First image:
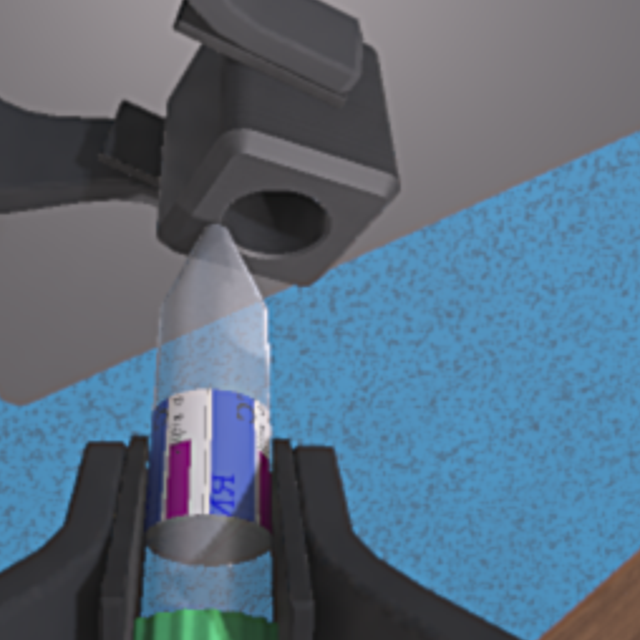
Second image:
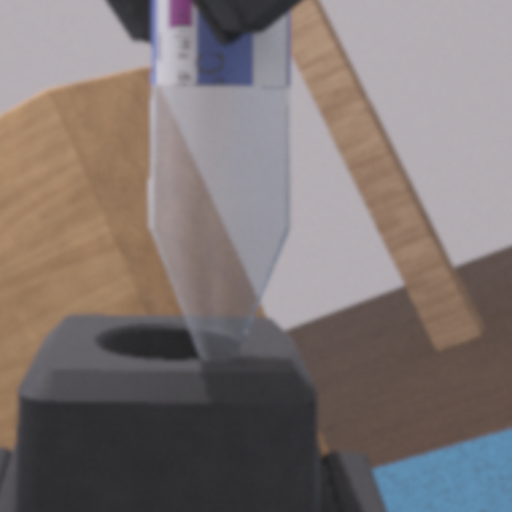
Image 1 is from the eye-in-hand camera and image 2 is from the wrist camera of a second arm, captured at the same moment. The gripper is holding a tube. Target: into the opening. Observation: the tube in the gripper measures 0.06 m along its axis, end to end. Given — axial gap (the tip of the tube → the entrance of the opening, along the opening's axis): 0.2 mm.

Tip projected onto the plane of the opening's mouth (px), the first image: (215, 231)
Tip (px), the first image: (215, 232)
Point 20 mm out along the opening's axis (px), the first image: (279, 345)
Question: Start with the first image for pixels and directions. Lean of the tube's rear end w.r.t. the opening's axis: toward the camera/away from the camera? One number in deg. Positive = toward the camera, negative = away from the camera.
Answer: 0
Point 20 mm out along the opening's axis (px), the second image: (172, 166)
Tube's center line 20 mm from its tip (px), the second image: (220, 170)
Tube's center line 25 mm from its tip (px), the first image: (211, 386)
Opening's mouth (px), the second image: (170, 340)
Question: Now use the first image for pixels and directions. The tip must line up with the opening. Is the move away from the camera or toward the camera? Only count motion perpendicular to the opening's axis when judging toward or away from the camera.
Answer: Toward
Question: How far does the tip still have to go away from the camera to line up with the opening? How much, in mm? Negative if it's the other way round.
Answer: -1.4
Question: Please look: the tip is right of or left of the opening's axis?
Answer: Left
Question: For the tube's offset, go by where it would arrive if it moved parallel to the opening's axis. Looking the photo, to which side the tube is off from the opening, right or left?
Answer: Left
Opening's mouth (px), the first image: (274, 225)
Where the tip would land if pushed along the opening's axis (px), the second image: (218, 358)
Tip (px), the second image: (218, 357)
